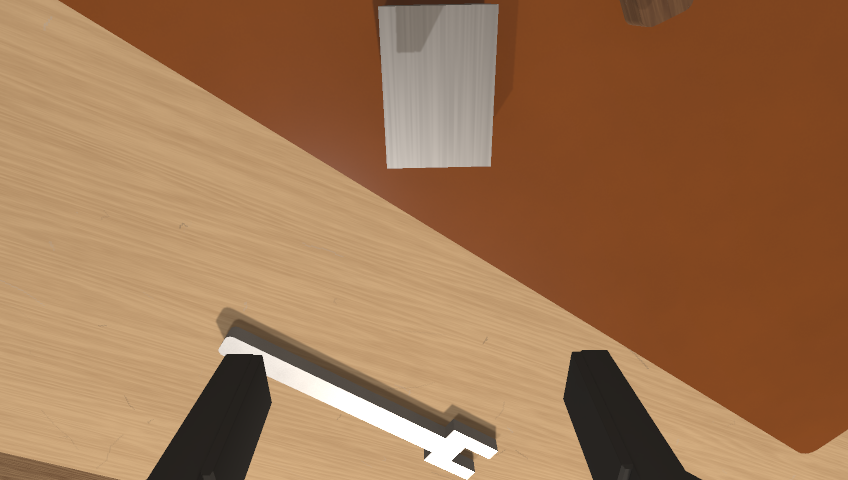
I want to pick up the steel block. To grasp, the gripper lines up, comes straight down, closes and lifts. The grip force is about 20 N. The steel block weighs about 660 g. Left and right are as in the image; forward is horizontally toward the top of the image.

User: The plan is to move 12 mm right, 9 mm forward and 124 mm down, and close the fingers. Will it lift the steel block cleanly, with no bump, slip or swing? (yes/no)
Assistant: no

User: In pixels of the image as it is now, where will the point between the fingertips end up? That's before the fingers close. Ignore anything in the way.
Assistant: [442, 162]

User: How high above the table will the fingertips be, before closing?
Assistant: 12 mm

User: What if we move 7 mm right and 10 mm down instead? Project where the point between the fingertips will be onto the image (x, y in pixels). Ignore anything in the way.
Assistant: [447, 345]

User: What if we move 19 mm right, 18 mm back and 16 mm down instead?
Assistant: [490, 382]

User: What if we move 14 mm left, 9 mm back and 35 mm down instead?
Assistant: [369, 314]

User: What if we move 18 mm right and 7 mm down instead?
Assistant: [497, 354]

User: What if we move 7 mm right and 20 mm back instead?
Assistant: [447, 440]

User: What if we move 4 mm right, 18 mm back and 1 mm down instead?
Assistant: [436, 430]
